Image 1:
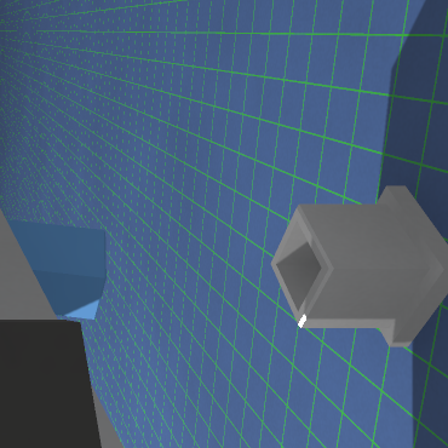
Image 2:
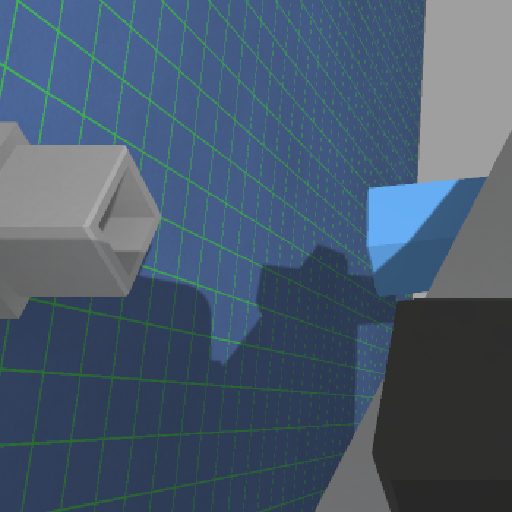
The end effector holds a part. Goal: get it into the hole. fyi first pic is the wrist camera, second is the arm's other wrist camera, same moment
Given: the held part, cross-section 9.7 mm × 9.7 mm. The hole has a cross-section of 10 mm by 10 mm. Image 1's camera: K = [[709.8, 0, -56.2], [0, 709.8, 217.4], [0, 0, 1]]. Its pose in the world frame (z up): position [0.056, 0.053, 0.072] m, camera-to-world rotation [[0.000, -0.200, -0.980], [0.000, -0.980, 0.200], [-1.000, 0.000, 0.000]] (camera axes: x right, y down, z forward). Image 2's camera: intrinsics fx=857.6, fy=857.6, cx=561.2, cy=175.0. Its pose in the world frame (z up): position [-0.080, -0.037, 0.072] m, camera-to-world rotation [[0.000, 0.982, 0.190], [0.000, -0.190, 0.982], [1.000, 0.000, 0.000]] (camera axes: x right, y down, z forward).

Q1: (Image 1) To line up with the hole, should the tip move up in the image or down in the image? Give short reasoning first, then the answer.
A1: Tip at x=100, y=275, hole at x=297, y=265
Gap along the axis ≈ 31.1 mm
Pushed straight in, it lands at x=306, y=275
Its miss has a component of 9.1 px down in the image
Scale that way ≈ 6.55 px/mm
Offset = 9.1 / 6.55 = 1.4 mm
Answer: up
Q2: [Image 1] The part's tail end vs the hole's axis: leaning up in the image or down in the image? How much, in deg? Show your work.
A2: Tip at x=100, y=275
10 mm back along its center line: x=34, y=267
If it were straight, that would be at x=34, y=275
The difference has a component of 7.6 px up in the image
At about 6.6 px/mm, that's 7.6 / 6.6 = 1.2 mm
Its tail end leans asin(1.2 / 10) = 7° that way, so its tip points down in the image
Answer: 7° up
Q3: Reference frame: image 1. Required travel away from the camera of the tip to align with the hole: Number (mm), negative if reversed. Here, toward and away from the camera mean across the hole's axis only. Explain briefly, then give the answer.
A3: Image 1: tip at x=100, y=275, hole at x=297, y=265
Image 2: tip at x=372, y=242, hole at x=128, y=221
Let g be the gap along the axis, d the offset away from image 1's camera, and s the offset downward in image 1
s ≈ 1.4 mm
In image 1 it looks 26.7 mm out along the axis: 0.9 g + 0.44 d = 26.7
In image 2 it looks 2.7 mm across the axis (down is positive): -0.99 d + 0.12 s = 2.7
Solving: g = 30.9 mm, d = -2.6 mm
Answer: 2.6
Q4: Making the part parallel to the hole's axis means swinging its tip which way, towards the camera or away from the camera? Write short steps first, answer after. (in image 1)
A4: Tip at x=100, y=275
10 mm back along its center line: x=34, y=267
If it were straight, that would be at x=34, y=275
The difference has a component of 0.8 px away from the camera
At about 0.84 px/mm, that's 0.8 / 0.84 = 1.0 mm
Its tail end leans asin(1.0 / 10) = 6° that way, so its tip points towards the camera
Answer: away
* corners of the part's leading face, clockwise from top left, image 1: x=105, y=230, x=106, y=278, x=96, y=319, x=95, y=272
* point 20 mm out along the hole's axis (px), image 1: x=168, y=265
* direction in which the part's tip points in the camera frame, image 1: [0.99, 0.11, -0.10]
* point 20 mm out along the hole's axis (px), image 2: x=286, y=221
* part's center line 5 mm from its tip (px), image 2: x=412, y=238
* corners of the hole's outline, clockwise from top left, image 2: x=128, y=165, x=155, y=217, x=129, y=276, x=98, y=225
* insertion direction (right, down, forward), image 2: [-1.00, 0.00, 0.00]
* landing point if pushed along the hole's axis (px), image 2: x=123, y=242
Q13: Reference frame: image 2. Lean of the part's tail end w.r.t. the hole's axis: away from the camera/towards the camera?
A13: away
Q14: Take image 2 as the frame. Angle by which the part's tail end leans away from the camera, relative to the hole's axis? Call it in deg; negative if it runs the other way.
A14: 6
